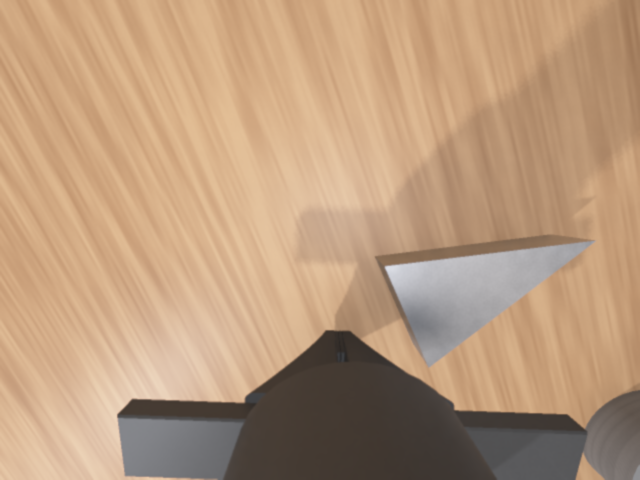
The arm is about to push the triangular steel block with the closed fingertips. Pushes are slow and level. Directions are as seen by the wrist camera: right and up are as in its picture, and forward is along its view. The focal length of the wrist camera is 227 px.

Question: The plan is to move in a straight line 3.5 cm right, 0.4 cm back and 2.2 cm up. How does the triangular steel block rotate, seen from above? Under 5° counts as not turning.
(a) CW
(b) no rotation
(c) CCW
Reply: b

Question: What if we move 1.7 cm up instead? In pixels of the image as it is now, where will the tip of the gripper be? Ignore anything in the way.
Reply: (337, 308)

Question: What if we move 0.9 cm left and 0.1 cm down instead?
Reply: (319, 345)
